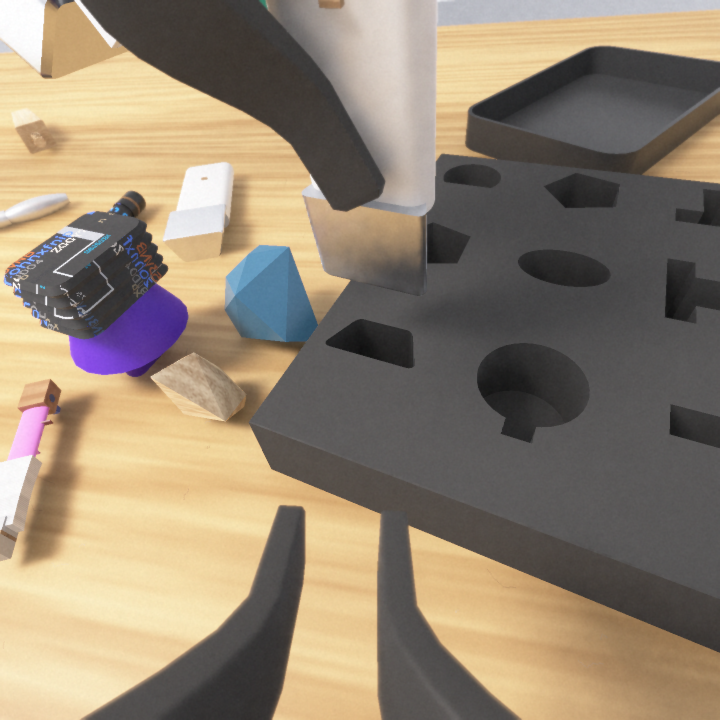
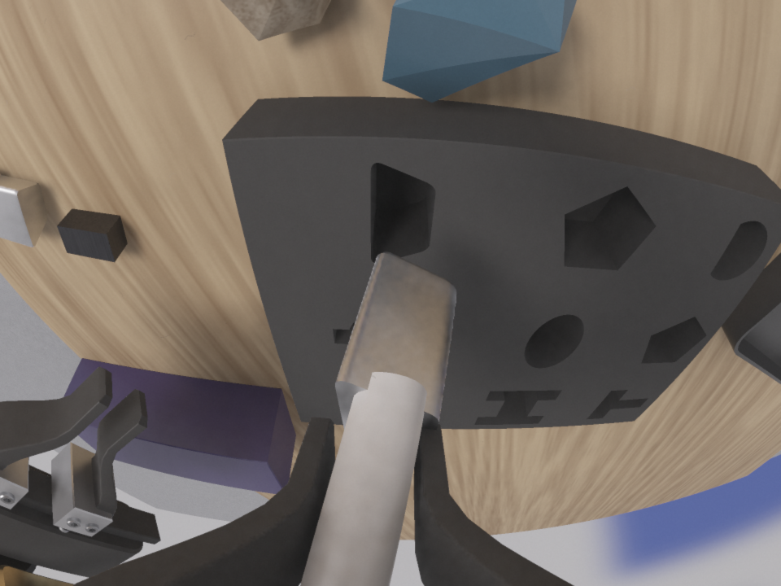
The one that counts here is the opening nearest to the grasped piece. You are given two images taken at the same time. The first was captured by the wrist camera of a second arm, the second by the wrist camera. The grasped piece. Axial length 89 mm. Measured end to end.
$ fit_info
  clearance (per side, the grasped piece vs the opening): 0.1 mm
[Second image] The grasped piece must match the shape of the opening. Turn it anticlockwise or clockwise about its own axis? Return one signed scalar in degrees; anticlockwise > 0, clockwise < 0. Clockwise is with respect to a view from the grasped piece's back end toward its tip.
-1
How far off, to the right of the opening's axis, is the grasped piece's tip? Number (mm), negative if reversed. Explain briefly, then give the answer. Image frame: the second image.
Tip at [414, 309], opening at [401, 218]
Gap along the axis ≈ 28.9 mm
Pushed straight in, it lands at [413, 226]
Its miss has a component of 11.9 px to the right
Scale that way ≈ 3.84 px/mm
Offset = 11.9 / 3.84 = 3.1 mm
Answer: +3.1
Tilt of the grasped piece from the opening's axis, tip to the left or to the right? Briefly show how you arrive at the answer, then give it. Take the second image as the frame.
Tip at [414, 309]
50 mm back along its center line: [358, 555]
If it were straight, that would be at [414, 561]
The difference has a component of 56.5 px to the left
At about 6.69 px/mm, that's 56.5 / 6.69 = 8.4 mm
Its back end leans asin(8.4 / 50) = 10° that way, so its tip points to the right
Answer: right
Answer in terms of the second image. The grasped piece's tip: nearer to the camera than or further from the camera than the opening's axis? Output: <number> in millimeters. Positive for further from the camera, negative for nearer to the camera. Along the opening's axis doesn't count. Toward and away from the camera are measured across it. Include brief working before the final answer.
The second image: tip at [414, 309], opening at [401, 218]
The first image: tip at [381, 266], opening at [375, 340]
Let g be the gap along the axis, d the offset away from the second image's camera, and s the offset to the right in the second image
s ≈ 3.1 mm
In the second image it looks 19.0 mm out along the axis: 0.58 g + 0.81 d - 0.02 s = 19.0
In the first image it looks 21.4 mm out along the axis: 0.7 g - 0.29 d + 0.65 s = 21.4
Solving: g = 28.9 mm, d = 2.9 mm
Answer: +2.9
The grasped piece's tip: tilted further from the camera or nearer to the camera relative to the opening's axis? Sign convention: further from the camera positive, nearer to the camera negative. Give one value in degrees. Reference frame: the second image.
-1
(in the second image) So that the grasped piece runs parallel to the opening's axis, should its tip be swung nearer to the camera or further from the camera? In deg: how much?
1° further
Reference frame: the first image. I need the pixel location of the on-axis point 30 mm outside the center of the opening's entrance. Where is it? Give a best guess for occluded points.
[369, 268]
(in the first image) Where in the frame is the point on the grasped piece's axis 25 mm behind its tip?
[372, 195]
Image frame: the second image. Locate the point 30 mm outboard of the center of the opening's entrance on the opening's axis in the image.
[400, 304]
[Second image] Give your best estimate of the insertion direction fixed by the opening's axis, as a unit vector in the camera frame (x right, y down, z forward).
[0.03, -0.72, 0.69]
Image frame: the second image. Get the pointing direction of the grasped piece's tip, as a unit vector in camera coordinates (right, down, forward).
[0.20, -0.73, 0.66]
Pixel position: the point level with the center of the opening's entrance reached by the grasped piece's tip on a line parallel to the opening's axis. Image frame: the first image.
[386, 335]
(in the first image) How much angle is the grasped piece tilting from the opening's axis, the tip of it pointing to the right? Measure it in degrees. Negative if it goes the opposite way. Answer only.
+3
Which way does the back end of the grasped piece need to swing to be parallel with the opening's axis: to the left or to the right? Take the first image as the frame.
right
